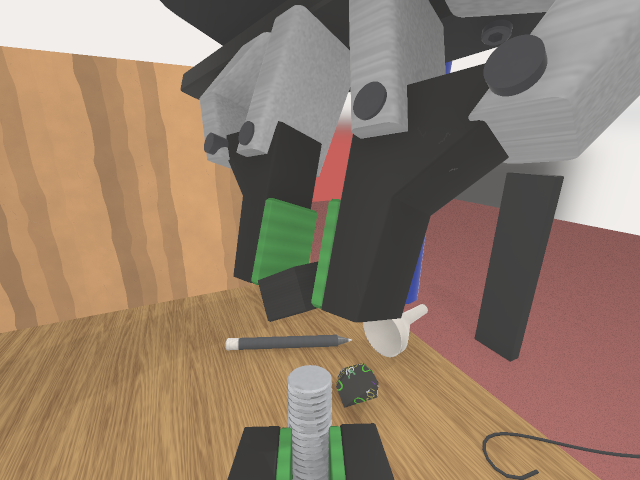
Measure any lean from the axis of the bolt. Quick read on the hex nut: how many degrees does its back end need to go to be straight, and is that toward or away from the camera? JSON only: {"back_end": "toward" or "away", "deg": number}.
{"back_end": "toward", "deg": 21}
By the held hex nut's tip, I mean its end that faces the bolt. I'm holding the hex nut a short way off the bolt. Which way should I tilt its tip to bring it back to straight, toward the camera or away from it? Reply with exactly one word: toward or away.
away
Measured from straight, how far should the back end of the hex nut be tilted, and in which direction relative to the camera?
21°, toward the camera
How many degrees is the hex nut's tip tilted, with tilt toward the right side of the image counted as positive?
16°
